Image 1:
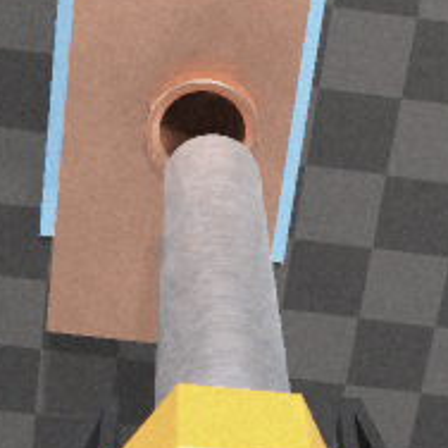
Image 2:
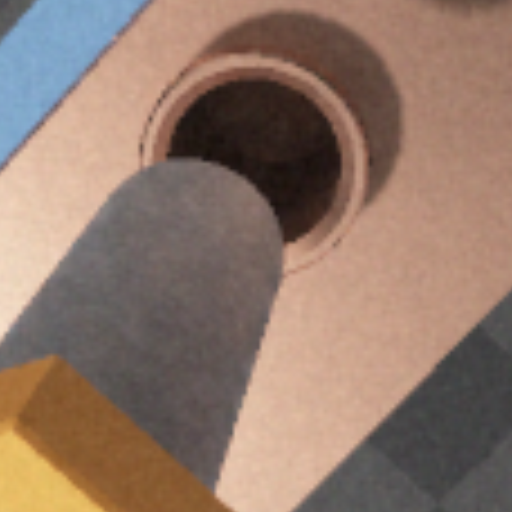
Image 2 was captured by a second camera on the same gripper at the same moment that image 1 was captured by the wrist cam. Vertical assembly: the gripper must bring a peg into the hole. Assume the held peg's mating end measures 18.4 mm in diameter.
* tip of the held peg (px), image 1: (212, 179)
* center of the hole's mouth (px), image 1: (202, 134)
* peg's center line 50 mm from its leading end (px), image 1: (218, 308)
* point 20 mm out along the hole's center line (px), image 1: (200, 169)
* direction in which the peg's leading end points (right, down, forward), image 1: [-0.03, -0.38, 0.93]
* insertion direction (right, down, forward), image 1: [0.00, -0.37, 0.93]
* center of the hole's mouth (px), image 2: (252, 168)
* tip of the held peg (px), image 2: (186, 255)
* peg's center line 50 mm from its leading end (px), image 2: (112, 400)
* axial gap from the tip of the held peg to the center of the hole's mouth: 33.9 mm
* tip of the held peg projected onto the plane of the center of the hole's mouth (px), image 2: (214, 181)
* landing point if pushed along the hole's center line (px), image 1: (213, 118)

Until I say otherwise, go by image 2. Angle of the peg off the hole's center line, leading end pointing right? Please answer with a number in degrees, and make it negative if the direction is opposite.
1

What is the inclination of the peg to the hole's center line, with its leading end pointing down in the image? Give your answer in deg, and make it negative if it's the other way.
1

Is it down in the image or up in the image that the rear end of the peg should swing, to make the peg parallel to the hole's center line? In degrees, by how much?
down, 1°

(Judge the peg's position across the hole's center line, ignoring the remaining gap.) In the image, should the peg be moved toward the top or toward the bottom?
Top

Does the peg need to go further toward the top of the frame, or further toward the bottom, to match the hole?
Further toward the top
